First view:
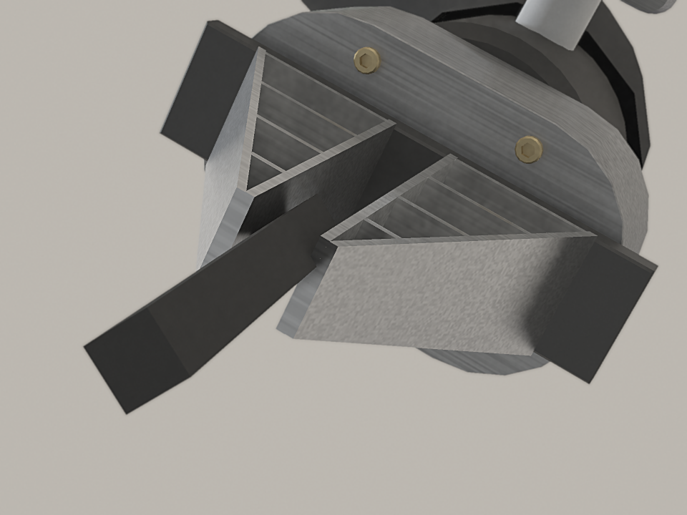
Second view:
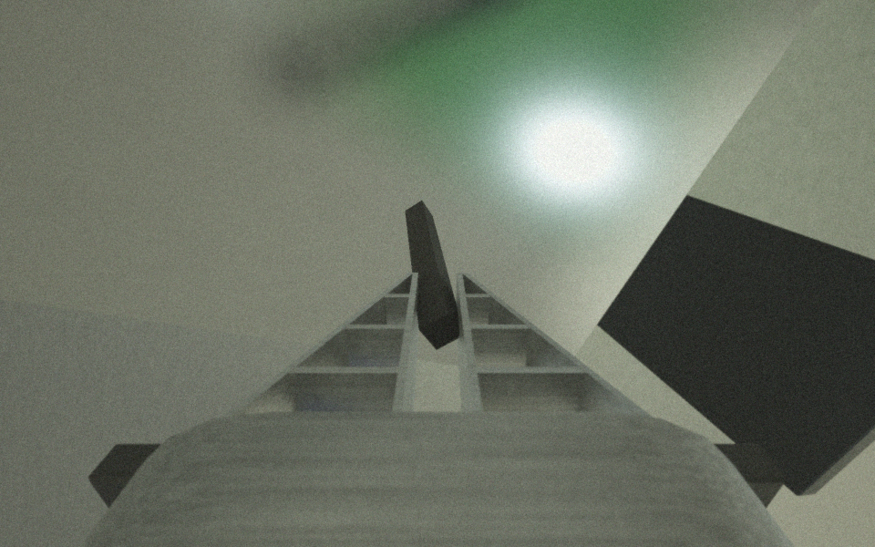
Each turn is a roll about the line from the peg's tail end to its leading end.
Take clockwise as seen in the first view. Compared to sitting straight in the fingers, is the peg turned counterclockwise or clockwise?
Clockwise

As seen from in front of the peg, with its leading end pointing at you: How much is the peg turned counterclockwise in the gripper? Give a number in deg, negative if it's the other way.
-31

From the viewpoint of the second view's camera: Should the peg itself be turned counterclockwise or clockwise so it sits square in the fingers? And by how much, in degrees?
31° clockwise

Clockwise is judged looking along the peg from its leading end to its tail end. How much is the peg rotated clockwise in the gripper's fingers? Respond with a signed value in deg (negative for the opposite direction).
31
